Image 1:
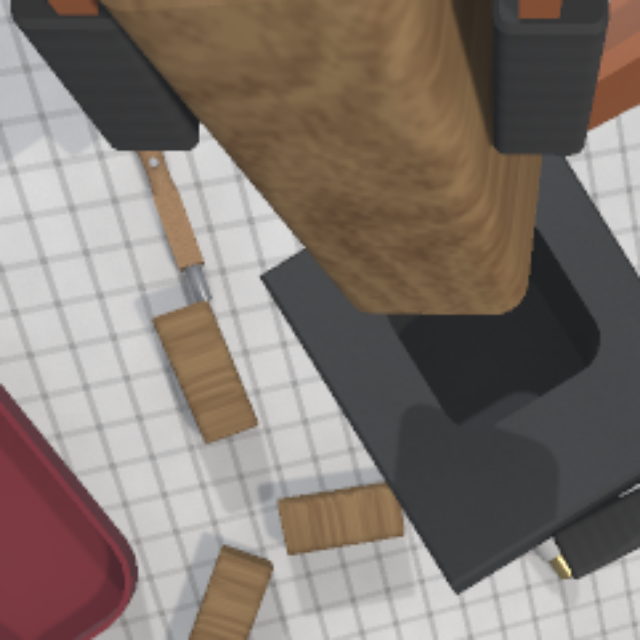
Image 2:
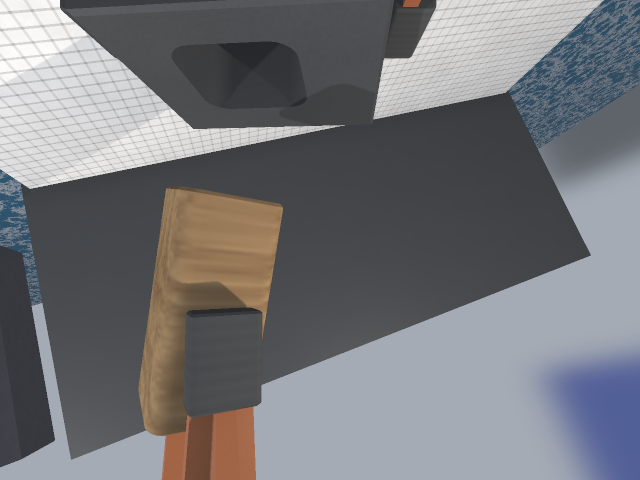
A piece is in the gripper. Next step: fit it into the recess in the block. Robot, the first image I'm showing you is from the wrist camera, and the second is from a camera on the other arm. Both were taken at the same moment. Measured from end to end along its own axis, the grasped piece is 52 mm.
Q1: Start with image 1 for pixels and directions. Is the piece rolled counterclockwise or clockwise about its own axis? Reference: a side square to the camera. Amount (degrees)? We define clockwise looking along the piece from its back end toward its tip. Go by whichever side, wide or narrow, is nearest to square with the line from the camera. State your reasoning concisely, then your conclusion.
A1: Across its tip, its midline runs from (359, 225) to (529, 224)
Square to the camera, that would run from (366, 269) to (521, 179)
So it's rolled about 32° clockwise
Answer: Clockwise, 32 degrees

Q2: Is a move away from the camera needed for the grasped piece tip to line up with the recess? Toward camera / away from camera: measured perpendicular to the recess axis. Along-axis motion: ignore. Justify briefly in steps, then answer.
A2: Image 1: tip at (443, 225), recess at (492, 323)
Image 2: tip at (224, 194), recess at (246, 81)
Let g be the gap along the axis, d the offset away from image 1's camera, and s the offset to the right in image 1
s ≈ -5.9 mm
In image 1 it looks 11.6 mm out along the axis: 0.33 g + 0.94 d + 0.06 s = 11.6
In image 2 it looks 25.4 mm out along the axis: 0.87 g - 0.09 d - 0.48 s = 25.4
Solving: g = 26.3 mm, d = 3.5 mm
Answer: No

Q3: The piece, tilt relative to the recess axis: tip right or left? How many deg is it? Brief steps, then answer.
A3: Tip at (443, 225)
30 mm back along its center line: (357, 56)
If it were straight, that would be at (424, 74)
The difference has a component of 65.5 px left
At about 10.92 px/mm, that's 65.5 / 10.92 = 6.0 mm
Its back end leans asin(6.0 / 30) = 12° that way, so its tip points right
Answer: Right, 12 degrees

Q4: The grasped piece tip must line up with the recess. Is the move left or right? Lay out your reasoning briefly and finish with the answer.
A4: Tip at (443, 225), recess at (492, 323)
Gap along the axis ≈ 26.2 mm
Pushed straight in, it lands at (452, 303)
Its miss has a component of 38.8 px left
Scale that way ≈ 6.56 px/mm
Offset = 38.8 / 6.56 = 5.9 mm
Answer: Right

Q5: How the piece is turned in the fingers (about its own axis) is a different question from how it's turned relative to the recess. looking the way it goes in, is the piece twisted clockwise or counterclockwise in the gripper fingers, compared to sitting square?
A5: clockwise

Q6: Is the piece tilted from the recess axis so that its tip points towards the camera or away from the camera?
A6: Towards

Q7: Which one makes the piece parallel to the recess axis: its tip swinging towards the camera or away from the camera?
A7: Away
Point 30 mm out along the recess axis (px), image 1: (492, 235)
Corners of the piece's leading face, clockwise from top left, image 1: (369, 142), (539, 138), (520, 312), (349, 309)
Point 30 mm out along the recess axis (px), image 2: (242, 207)
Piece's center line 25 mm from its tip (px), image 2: (209, 296)
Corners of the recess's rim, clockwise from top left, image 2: (160, 46), (294, 40), (309, 106), (212, 109)
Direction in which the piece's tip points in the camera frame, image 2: [0.17, -0.98, -0.06]
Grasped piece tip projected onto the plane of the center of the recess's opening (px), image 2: (227, 90)

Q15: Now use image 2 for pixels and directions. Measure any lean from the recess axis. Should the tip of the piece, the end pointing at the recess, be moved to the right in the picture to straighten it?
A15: No

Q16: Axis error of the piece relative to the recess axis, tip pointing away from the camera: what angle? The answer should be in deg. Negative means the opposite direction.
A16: -11

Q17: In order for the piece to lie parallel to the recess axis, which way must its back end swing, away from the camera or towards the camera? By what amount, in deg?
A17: Towards, 11 degrees
